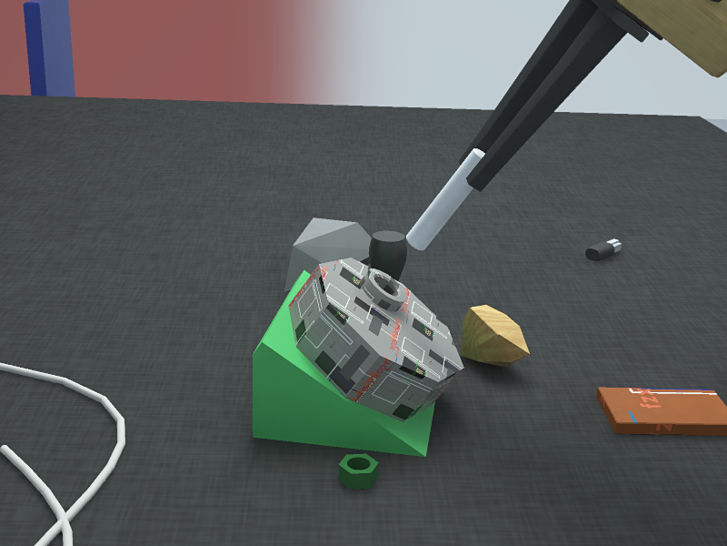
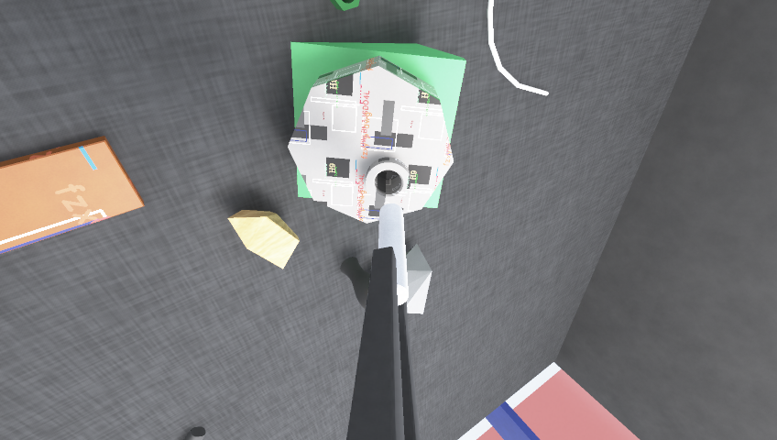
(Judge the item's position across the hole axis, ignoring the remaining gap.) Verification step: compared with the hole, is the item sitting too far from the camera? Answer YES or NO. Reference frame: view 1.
YES
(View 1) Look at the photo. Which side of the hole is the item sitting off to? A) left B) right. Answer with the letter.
A
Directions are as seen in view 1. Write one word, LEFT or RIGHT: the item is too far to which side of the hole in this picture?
LEFT
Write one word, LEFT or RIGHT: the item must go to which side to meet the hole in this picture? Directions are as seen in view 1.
RIGHT
